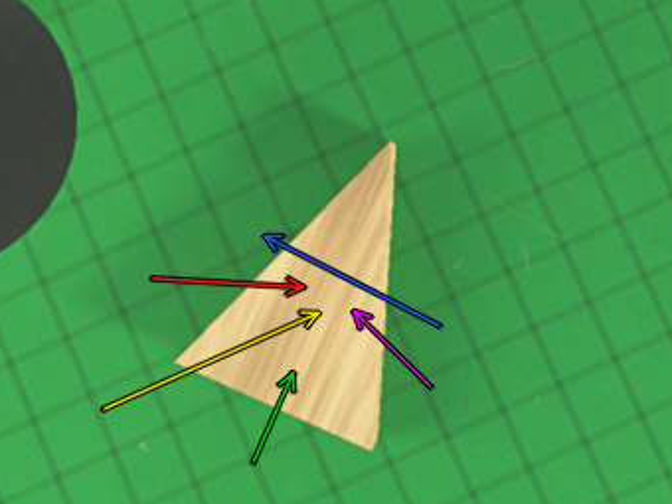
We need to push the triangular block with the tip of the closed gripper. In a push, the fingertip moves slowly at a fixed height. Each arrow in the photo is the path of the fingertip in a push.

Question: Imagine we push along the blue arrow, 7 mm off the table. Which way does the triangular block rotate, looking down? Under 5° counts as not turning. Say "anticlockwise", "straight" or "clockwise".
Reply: anticlockwise
